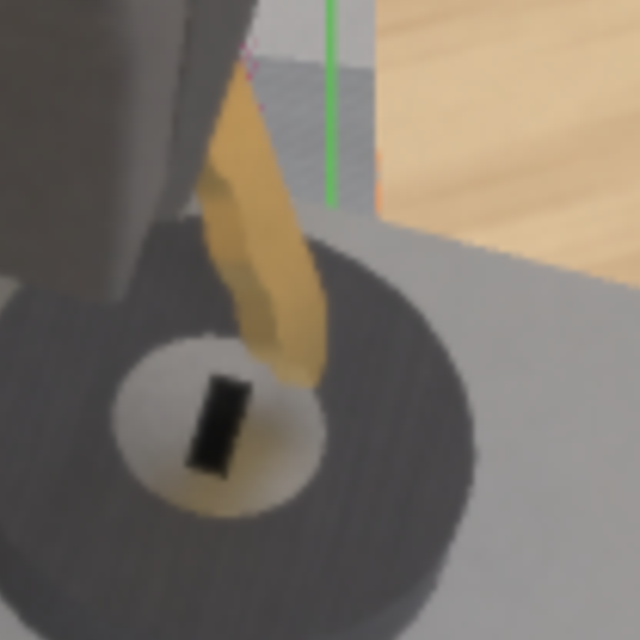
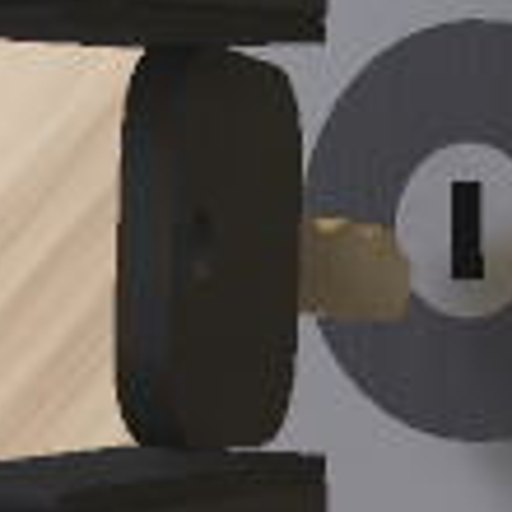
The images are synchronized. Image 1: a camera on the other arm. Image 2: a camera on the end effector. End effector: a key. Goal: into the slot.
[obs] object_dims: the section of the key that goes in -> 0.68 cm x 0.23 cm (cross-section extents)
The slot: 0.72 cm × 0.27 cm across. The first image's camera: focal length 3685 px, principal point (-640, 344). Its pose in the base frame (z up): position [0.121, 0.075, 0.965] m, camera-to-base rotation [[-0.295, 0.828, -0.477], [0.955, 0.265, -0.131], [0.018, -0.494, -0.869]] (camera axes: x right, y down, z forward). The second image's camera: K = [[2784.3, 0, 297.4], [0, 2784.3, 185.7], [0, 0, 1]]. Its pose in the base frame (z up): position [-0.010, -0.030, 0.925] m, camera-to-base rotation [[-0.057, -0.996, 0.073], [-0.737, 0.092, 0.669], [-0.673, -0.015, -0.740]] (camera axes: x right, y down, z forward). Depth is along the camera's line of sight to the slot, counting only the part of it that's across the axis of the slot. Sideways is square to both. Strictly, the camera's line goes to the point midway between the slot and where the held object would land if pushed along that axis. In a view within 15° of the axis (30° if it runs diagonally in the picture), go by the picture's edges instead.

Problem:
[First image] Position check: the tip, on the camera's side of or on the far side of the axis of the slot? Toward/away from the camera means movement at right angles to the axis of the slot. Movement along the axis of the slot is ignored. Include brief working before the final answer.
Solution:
The first image: tip at (302, 372), slot at (218, 425)
The second image: tip at (397, 274), slot at (467, 230)
Let g be the gap along the axis, d the offset away from the first image's camera, and s the offset to the right in the first image
s ≈ 3.9 mm
In the first image it looks 4.4 mm out along the axis: 0.52 g + 0.85 d - 0.01 s = 4.4
In the second image it looks 3.3 mm across the axis (down is positive): 1.0 d + 0.04 s = 3.3
Solving: g = 3.4 mm, d = 3.1 mm
Final answer: Far side
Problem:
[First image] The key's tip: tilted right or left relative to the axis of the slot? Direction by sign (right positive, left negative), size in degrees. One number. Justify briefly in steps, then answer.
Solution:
Tip at (302, 372)
30 mm back along its center line: (193, 76)
If it were straight, that would be at (386, 86)
The difference has a component of 188.8 px left
At about 18.82 px/mm, that's 188.8 / 18.82 = 10.0 mm
Its rear end leans asin(10.0 / 30) = 19° that way, so its tip points right
Final answer: 19
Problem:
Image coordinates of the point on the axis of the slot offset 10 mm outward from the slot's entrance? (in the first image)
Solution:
(241, 340)
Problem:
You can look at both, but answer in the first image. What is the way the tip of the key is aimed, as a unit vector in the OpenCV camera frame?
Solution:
[0.39, 0.55, 0.74]
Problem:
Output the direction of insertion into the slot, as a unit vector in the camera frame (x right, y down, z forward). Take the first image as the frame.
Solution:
[0.07, 0.52, 0.85]
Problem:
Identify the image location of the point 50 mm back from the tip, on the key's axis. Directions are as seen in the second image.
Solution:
(155, 241)
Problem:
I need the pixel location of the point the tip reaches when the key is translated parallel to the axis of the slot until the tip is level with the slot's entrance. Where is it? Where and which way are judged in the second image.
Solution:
(424, 274)
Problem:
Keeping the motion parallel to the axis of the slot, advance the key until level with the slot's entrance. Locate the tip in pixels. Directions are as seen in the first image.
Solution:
(293, 400)
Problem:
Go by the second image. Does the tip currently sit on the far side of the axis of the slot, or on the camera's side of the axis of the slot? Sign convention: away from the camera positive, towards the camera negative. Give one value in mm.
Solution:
3.9
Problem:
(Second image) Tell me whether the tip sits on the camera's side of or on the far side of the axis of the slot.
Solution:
Far side
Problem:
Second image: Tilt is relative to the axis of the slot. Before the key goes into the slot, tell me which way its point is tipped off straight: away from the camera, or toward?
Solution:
Away
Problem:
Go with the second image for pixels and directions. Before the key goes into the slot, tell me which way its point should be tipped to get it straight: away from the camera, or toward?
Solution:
Toward
